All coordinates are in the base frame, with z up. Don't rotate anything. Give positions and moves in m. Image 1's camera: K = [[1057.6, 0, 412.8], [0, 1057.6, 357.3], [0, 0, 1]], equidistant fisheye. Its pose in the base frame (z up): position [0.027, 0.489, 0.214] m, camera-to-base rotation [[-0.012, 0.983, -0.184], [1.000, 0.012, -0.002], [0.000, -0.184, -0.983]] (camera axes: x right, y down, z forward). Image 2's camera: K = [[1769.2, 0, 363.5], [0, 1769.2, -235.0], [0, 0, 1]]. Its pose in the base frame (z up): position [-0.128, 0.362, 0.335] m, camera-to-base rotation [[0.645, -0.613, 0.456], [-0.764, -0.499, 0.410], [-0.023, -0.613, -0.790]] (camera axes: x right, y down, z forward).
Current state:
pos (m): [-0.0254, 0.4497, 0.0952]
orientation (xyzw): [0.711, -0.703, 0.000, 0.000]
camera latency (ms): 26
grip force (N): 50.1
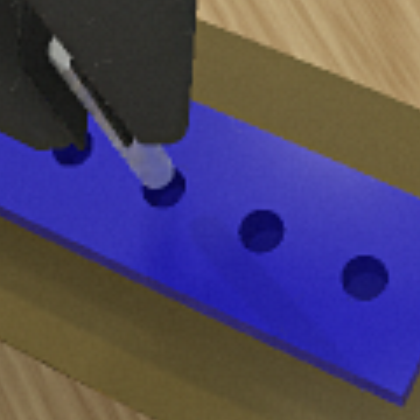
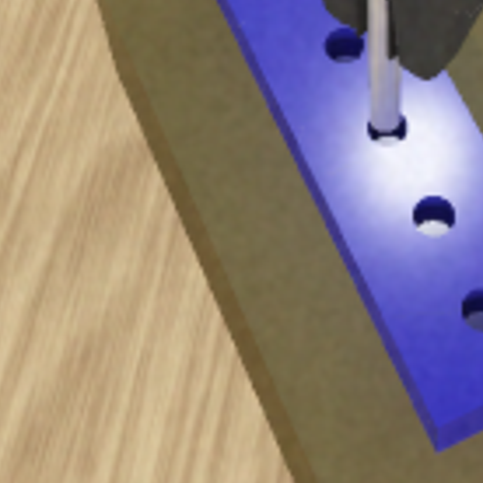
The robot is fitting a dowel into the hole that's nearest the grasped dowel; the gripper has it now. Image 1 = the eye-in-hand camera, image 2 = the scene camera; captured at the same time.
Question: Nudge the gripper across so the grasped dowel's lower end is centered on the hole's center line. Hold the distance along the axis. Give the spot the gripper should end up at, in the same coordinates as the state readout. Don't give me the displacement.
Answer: [-0.0247, 0.4497, 0.0952]
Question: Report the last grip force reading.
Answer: 50.1 N
